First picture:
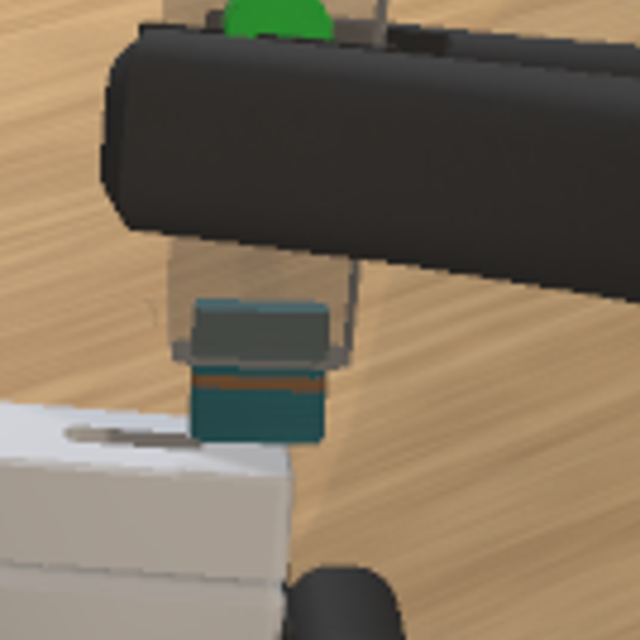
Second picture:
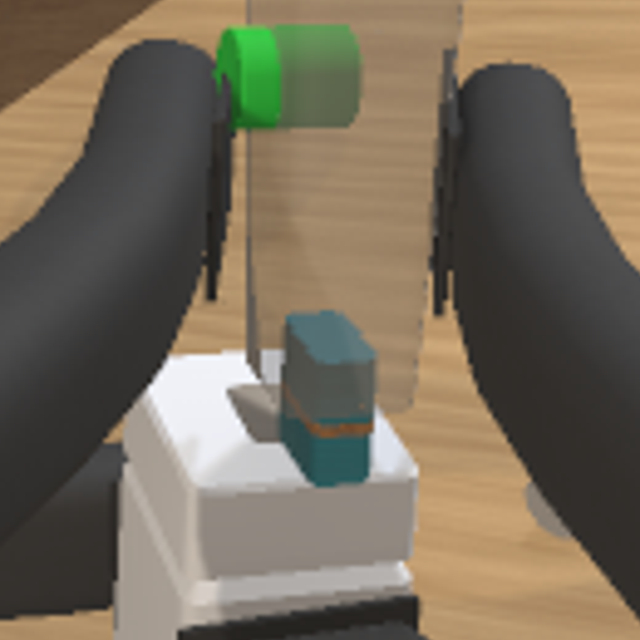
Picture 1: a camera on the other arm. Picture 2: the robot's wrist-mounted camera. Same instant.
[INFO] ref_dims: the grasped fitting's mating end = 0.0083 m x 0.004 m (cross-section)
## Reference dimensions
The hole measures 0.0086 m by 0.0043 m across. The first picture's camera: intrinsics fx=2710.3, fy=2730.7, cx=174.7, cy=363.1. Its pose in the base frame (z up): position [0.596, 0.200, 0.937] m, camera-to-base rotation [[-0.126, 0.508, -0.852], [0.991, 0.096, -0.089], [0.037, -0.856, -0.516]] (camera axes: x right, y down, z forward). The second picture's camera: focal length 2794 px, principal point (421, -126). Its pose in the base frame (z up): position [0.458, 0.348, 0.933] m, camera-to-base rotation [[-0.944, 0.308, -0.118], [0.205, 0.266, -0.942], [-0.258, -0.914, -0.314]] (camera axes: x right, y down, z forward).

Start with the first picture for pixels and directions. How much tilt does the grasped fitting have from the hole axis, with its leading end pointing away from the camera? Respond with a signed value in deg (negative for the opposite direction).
0
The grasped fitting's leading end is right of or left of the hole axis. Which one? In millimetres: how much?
Right, 7.5 mm
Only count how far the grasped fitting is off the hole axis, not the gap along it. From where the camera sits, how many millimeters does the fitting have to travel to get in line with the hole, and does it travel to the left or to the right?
7.5 mm, to the left
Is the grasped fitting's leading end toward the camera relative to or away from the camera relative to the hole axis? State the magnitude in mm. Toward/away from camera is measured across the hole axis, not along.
Away, 1.7 mm
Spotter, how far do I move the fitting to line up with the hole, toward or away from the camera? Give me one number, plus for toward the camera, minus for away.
+1.7 mm
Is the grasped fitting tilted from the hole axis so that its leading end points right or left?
Right
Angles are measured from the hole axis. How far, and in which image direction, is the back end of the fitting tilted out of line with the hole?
2° to the left
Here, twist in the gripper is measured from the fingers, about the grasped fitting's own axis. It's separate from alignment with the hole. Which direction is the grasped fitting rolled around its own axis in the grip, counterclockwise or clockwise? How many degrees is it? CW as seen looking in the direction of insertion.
Counterclockwise, 18 degrees
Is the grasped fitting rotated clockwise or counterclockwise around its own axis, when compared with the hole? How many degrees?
Counterclockwise, 1 degree
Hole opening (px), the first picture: (134, 438)
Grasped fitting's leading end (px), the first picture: (255, 436)
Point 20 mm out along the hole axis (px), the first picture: (158, 113)
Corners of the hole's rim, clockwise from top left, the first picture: (66, 425), (203, 435), (203, 451), (63, 441)
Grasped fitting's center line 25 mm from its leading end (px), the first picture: (272, 30)
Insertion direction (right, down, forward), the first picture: [-0.08, 0.98, 0.20]
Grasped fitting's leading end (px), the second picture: (322, 458)
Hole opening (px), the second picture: (269, 412)
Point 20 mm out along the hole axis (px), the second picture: (287, 124)
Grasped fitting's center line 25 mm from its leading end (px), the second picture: (346, 78)
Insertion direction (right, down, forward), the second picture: [-0.07, 0.96, 0.26]
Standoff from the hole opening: 0.3 mm
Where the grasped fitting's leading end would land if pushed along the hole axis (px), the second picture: (322, 463)
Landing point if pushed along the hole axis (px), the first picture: (255, 441)
